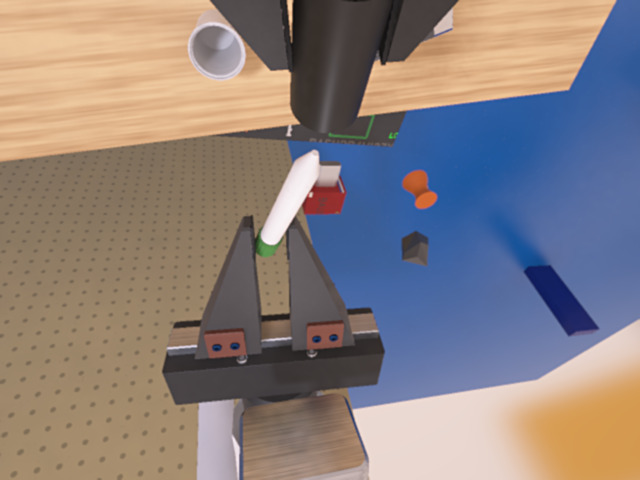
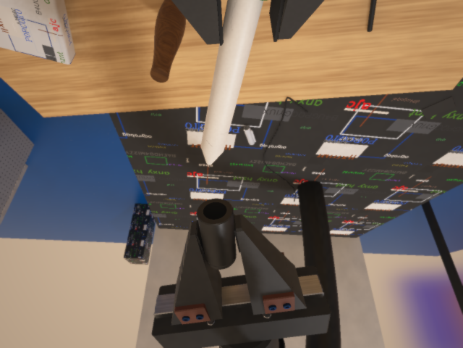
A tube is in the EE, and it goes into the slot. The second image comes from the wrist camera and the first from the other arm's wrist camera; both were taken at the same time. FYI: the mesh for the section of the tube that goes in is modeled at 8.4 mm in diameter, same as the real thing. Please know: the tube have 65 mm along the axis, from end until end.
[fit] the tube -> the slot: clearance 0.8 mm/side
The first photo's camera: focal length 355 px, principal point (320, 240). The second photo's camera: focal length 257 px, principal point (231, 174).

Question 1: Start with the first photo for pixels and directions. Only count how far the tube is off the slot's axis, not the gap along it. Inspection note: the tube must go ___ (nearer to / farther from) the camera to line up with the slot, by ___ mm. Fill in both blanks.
Nearer to, 2.4 mm
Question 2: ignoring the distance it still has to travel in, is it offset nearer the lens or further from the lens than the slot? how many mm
further from the lens, 2.4 mm
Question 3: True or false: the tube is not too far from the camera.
False
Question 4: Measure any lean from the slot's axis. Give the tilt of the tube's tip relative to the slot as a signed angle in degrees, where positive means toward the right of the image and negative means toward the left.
+14°
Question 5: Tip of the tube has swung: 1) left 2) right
2
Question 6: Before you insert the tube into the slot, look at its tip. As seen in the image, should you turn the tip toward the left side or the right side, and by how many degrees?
The left side, 14 degrees
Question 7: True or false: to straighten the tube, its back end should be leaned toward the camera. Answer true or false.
false
